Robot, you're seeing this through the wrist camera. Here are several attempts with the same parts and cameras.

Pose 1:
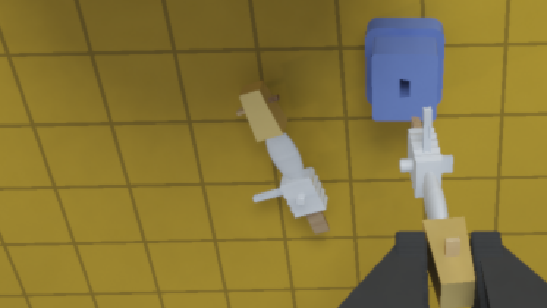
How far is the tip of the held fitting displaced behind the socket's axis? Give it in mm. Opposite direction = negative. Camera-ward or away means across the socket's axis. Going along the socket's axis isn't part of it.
3

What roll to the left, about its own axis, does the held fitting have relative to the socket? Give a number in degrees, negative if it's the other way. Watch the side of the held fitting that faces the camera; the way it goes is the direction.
1

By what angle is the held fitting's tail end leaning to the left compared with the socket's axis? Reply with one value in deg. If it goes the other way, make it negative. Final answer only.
-7

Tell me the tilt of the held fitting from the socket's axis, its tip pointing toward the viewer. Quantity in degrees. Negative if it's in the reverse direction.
0
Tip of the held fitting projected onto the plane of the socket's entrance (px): (414,98)

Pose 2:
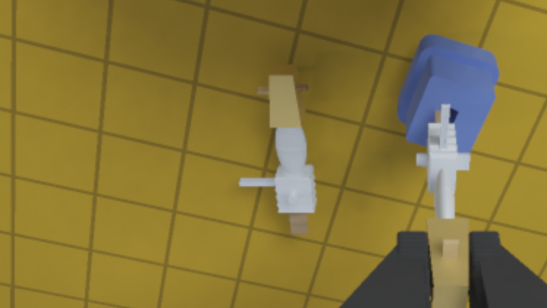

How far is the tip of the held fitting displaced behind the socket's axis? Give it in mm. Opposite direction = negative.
-1

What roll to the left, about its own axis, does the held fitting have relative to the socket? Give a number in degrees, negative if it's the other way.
18

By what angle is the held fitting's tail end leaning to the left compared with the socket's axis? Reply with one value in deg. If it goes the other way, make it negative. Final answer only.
1

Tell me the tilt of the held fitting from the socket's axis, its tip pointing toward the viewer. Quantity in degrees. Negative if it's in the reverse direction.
1
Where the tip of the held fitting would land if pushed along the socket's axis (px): (438,115)

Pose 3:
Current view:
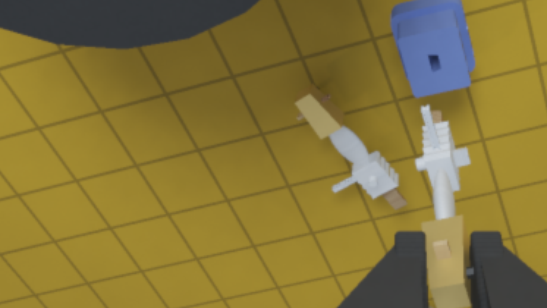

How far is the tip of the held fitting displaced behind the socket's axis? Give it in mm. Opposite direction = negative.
0

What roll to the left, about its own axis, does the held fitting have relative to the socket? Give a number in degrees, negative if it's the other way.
0

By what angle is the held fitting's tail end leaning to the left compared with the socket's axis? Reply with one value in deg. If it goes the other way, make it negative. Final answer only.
0

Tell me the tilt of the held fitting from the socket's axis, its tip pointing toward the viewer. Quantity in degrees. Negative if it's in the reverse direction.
0
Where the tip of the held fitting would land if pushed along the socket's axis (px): (434,62)

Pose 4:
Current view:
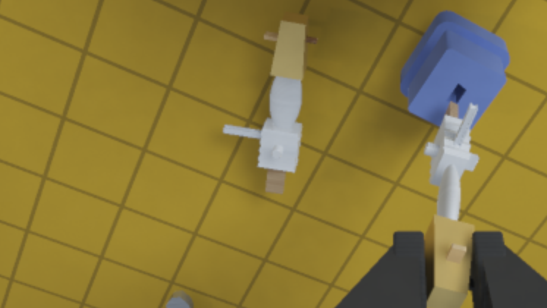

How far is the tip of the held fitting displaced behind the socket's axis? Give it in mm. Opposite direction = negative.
2

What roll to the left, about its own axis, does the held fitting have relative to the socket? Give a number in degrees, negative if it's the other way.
13

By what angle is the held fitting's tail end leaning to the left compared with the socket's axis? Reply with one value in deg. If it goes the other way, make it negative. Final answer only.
5

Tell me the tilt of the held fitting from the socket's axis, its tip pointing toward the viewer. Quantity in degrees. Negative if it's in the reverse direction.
5
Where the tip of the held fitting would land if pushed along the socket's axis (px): (450,103)
